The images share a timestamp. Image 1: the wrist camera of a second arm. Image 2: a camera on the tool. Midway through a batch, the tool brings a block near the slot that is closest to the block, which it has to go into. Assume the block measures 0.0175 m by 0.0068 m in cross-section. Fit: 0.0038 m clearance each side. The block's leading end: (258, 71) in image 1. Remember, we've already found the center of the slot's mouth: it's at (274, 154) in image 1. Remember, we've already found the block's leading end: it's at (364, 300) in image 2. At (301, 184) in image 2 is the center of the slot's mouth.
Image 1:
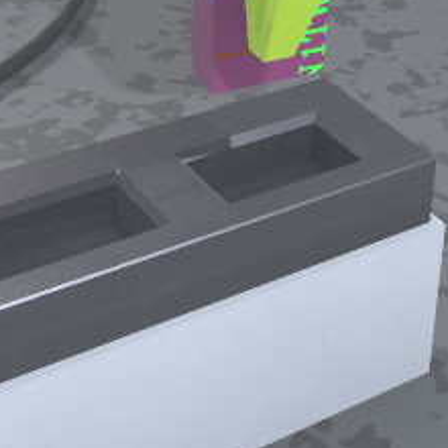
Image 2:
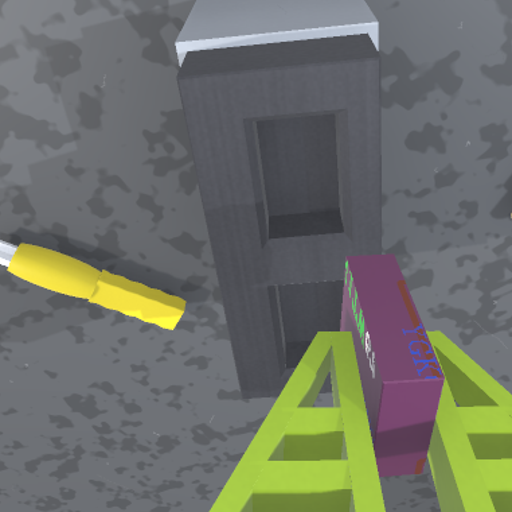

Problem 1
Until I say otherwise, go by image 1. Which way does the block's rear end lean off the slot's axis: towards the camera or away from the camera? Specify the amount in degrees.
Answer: towards, 3°
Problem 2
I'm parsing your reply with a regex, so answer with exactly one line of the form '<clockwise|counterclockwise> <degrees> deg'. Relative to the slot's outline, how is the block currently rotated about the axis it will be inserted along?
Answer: clockwise 6 deg
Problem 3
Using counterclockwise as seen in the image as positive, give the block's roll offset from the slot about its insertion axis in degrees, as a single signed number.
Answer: -6
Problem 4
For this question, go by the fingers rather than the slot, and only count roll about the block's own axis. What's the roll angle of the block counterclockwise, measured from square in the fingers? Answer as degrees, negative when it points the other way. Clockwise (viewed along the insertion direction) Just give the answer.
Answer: 0
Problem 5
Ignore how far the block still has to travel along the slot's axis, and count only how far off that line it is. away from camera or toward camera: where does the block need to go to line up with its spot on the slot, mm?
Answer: away from camera, 10.8 mm
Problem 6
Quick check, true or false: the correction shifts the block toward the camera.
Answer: False
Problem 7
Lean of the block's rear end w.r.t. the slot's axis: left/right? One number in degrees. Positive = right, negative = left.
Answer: +2
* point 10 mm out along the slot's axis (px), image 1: (275, 99)
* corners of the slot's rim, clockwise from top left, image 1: (183, 155), (314, 115), (364, 154), (230, 198)
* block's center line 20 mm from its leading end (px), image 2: (403, 427)
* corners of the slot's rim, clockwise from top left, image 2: (252, 125), (339, 116), (345, 237), (268, 243)
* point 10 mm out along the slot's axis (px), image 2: (304, 219)
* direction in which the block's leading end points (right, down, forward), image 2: [-0.07, -0.47, 0.88]
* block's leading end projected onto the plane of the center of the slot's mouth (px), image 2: (347, 217)
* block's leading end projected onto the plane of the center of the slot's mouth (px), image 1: (258, 191)
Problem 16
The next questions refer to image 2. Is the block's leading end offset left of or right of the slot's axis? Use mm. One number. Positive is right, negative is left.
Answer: +7.2
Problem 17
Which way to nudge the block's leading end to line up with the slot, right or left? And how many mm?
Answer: left, 7.2 mm
